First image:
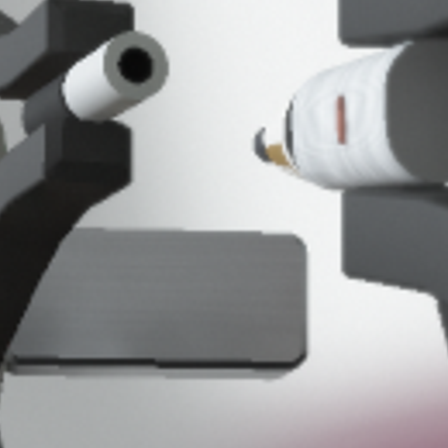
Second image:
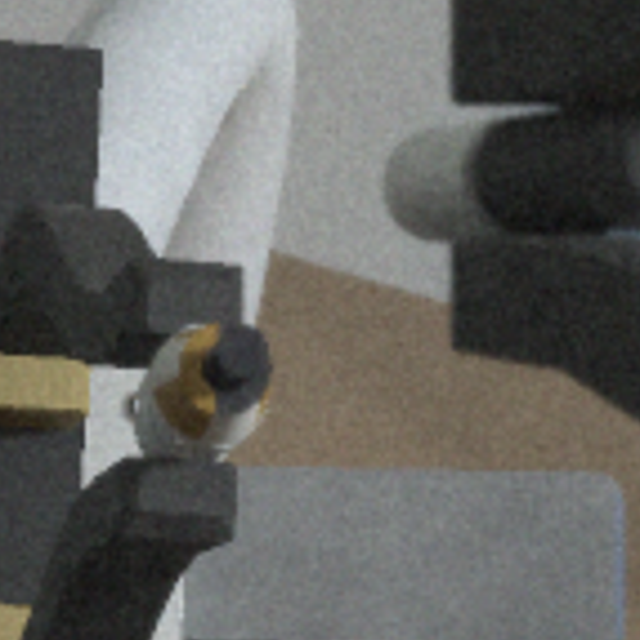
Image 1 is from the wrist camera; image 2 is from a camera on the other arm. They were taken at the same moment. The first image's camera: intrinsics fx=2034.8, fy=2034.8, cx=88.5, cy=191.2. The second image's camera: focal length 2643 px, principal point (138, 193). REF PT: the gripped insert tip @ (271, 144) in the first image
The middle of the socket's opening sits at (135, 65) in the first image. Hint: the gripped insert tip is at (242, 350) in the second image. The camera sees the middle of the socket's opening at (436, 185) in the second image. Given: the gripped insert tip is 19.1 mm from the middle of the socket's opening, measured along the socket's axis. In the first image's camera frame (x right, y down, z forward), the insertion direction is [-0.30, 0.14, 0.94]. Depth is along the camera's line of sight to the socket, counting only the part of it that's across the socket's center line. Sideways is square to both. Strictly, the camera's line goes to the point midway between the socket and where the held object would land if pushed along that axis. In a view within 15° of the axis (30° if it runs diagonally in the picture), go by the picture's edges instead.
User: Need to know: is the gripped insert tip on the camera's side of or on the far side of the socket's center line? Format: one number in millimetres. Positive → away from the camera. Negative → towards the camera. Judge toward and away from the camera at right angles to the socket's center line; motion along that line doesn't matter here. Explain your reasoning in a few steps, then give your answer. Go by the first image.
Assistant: Tip at (271, 144), socket at (135, 65)
Gap along the axis ≈ 19.1 mm
Pushed straight in, it lands at (204, 173)
Its miss has a component of 9.7 px away from the camera
Scale that way ≈ 8.61 px/mm
Offset = 9.7 / 8.61 = 1.1 mm
So: 1.1

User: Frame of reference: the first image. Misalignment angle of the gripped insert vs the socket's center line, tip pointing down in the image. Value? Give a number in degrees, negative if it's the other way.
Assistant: -2

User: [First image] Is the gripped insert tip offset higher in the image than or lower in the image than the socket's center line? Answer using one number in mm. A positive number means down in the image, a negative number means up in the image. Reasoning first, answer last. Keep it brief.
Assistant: Tip at (271, 144), socket at (135, 65)
Gap along the axis ≈ 19.1 mm
Pushed straight in, it lands at (204, 173)
Its miss has a component of 127.7 px down in the image
Scale that way ≈ 9.28 px/mm
Offset = 127.7 / 9.28 = 13.8 mm
So: 13.8

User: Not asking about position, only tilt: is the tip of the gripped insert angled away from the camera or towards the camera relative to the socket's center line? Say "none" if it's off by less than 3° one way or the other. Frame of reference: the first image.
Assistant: Away
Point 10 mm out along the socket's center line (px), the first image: (166, 45)
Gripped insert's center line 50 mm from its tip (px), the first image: (413, 115)
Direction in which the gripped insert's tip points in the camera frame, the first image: [-0.12, 0.02, 0.99]
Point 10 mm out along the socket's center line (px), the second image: (387, 190)
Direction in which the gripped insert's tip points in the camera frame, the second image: [0.06, -0.16, -0.98]
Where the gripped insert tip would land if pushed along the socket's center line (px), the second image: (322, 357)

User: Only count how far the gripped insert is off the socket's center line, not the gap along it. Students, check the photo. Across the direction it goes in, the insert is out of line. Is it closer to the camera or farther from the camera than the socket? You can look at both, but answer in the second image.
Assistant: Closer

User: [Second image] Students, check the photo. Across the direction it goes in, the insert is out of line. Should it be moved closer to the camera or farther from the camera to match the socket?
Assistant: Farther
